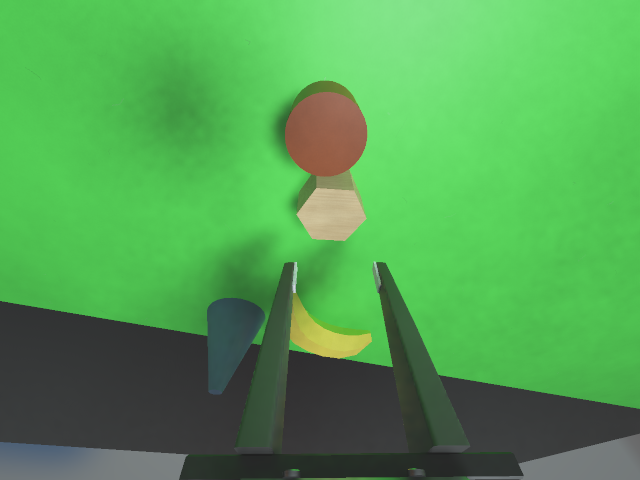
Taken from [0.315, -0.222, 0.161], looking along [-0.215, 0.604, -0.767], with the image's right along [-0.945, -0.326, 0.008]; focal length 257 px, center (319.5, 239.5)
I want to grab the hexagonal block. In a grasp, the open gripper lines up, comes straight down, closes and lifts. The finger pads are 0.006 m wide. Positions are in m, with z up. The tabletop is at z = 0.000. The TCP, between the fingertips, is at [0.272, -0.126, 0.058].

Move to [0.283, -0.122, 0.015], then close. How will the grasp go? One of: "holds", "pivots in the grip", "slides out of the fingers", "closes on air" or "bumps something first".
bumps something first

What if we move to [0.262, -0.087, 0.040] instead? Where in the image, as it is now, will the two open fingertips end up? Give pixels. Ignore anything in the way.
[297, 286] and [356, 286]

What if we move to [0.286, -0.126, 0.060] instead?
[271, 262] and [349, 262]

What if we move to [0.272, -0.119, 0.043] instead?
[295, 255] and [363, 255]
